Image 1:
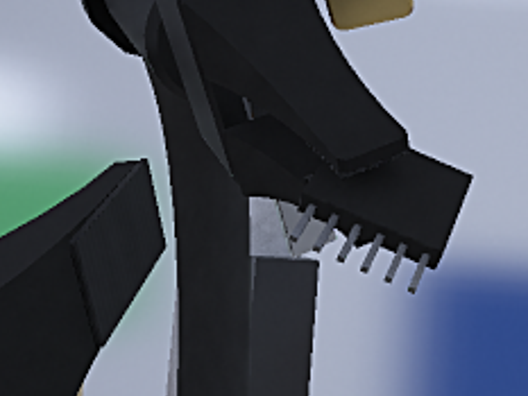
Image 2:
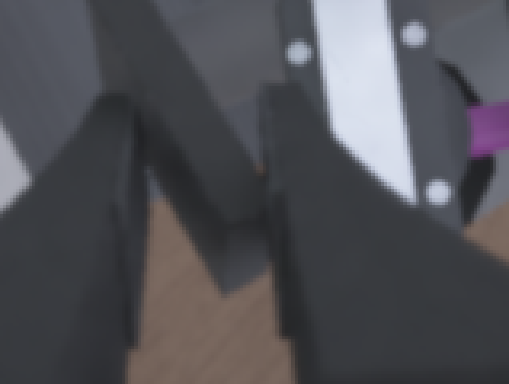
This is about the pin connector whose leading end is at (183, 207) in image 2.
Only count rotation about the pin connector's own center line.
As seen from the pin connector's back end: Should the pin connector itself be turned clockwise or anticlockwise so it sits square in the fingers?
Clockwise
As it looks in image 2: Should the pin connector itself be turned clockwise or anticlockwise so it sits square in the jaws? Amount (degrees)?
Clockwise, 27°
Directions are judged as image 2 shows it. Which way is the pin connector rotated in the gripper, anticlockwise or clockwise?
Anticlockwise
